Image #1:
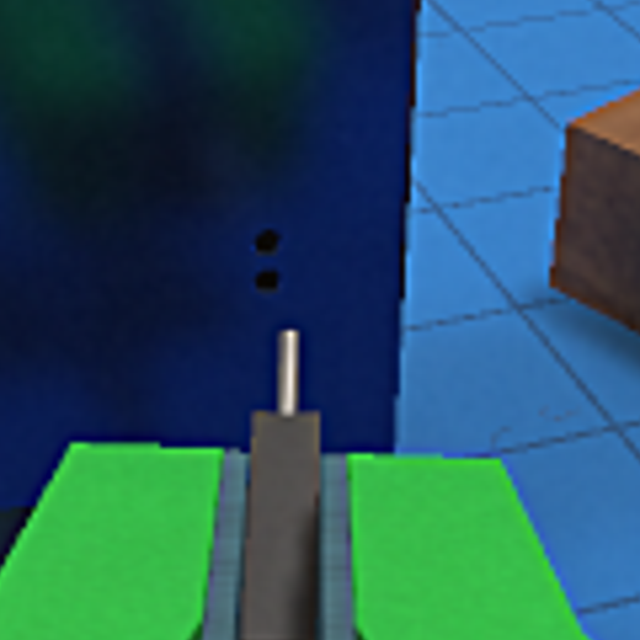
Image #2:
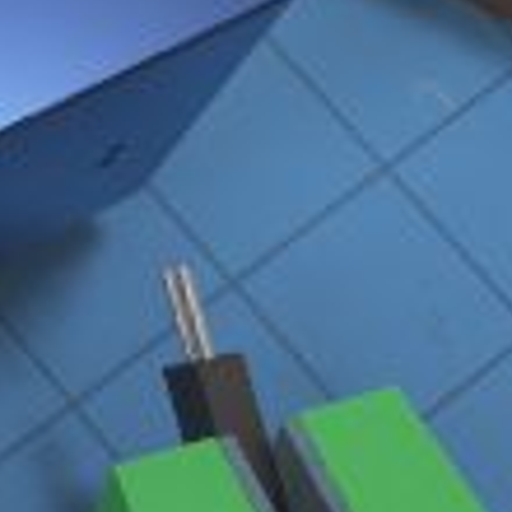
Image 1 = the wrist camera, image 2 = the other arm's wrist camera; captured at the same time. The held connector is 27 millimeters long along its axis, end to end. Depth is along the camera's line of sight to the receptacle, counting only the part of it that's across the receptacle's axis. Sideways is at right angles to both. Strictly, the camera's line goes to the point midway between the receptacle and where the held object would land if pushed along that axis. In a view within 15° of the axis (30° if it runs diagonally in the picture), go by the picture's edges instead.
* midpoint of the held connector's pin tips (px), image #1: (289, 353)
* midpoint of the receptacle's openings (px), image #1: (267, 262)
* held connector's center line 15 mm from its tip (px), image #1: (282, 523)
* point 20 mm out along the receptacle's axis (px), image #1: (314, 415)
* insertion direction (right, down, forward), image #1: [-0.13, -0.60, 0.79]
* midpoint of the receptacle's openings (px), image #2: (110, 156)
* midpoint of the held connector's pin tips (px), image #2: (174, 268)
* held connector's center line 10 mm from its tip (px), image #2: (206, 375)
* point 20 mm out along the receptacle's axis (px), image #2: (229, 343)
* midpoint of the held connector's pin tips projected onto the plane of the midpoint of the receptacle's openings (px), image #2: (106, 159)
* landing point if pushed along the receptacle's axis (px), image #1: (263, 267)
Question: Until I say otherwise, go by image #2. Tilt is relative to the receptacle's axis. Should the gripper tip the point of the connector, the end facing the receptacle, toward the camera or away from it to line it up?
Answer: Away from it
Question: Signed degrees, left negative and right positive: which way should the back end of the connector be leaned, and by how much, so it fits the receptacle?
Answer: +16°
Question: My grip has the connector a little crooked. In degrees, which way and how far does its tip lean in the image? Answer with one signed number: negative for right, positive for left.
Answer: -16°
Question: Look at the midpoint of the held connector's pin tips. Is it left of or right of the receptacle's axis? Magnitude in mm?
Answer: 0.5 mm left
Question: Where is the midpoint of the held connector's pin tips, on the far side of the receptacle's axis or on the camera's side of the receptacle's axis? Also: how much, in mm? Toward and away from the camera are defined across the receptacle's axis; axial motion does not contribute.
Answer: 0.2 mm to the far side
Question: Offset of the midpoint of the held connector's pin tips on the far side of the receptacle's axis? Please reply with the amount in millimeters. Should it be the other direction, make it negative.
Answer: 0.2
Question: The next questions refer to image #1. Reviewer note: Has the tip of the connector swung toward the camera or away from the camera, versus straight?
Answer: The tip has swung 12° toward the camera.
